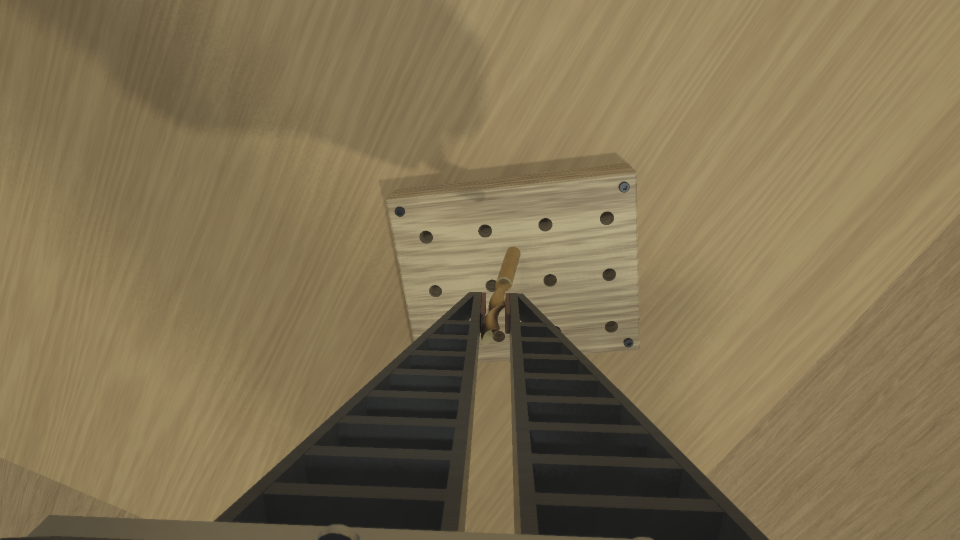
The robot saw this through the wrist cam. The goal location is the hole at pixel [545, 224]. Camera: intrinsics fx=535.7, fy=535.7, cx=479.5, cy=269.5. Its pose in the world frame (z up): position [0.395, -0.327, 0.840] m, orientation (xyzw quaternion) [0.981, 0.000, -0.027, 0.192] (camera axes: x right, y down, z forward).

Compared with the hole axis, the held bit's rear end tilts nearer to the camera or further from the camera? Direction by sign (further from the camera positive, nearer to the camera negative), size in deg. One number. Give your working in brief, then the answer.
Leading end at (513, 252)
50 mm back along its center line: (491, 325)
If it were straight, that would be at (514, 316)
The difference has a component of 7.4 px further from the camera
At about 3.26 px/mm, that's 7.4 / 3.26 = 2.3 mm
Its rear end leans asin(2.3 / 50) = 3° that way, so its leading end points nearer to the camera
So: +3

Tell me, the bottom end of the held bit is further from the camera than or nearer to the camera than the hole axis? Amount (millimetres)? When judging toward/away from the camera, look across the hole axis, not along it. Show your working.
Leading end at (513, 252), hole at (545, 224)
Gap along the axis ≈ 42.4 mm
Pushed straight in, it lands at (513, 218)
Its miss has a component of 9.7 px nearer to the camera
Scale that way ≈ 2.22 px/mm
Offset = 9.7 / 2.22 = 4.4 mm
So: 4.4 mm nearer

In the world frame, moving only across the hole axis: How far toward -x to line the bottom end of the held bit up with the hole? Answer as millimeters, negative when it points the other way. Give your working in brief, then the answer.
Move to the right ≈ 13.5 mm, along [0.99, 0.13, 0.00]
Move further from the camera ≈ 4.4 mm, along [0.13, -0.99, 0.00]
x: 13.5 × 0.99 + 4.4 × 0.13 = 13.9 mm
So: -13.9

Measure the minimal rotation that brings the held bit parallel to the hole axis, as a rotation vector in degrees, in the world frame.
[-4, 7, 0]

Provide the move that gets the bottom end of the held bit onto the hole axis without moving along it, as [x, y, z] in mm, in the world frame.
[14.0, -2.6, 0.0]

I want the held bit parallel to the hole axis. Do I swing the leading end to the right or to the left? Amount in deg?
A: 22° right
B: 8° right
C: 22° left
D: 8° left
D

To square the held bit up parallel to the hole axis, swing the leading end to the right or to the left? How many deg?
8° left

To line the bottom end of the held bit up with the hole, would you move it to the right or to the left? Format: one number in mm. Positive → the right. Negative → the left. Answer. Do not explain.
+13.5

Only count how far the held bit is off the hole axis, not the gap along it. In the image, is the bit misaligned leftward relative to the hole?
Yes

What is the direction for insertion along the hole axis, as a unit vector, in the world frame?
[0.00, 0.00, -1.00]
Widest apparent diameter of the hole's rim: 14 px
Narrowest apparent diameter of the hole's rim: 13 px
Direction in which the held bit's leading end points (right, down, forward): [0.18, -0.43, 0.89]
